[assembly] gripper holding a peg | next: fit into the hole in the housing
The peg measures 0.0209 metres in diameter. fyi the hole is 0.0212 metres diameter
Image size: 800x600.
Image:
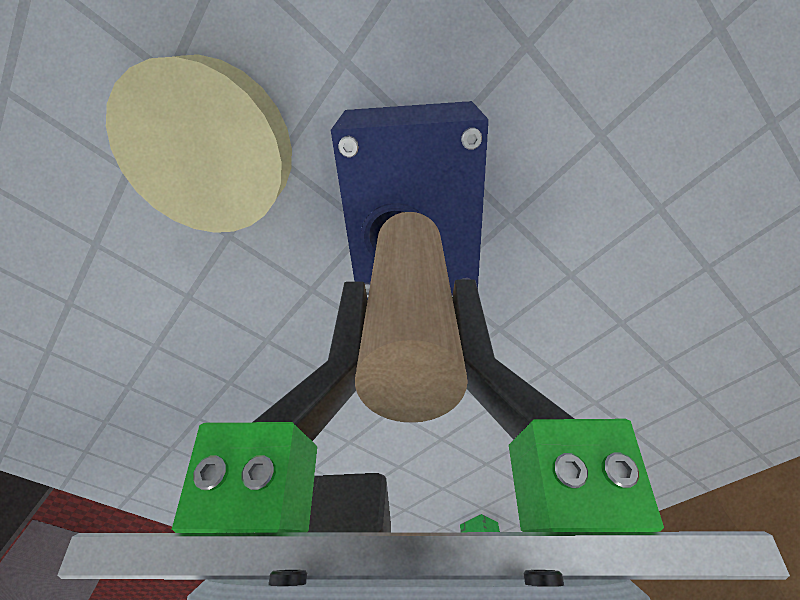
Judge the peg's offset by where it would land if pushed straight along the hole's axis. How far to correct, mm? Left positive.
4.8 mm
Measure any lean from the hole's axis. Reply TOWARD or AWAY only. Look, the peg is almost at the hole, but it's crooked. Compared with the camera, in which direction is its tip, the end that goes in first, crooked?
AWAY
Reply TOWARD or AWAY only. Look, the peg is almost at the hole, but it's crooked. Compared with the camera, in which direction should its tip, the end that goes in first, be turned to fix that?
TOWARD
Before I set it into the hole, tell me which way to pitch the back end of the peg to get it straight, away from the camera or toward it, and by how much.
Away from the camera by 3°
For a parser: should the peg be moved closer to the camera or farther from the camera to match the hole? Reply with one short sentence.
It should be moved farther from the camera.
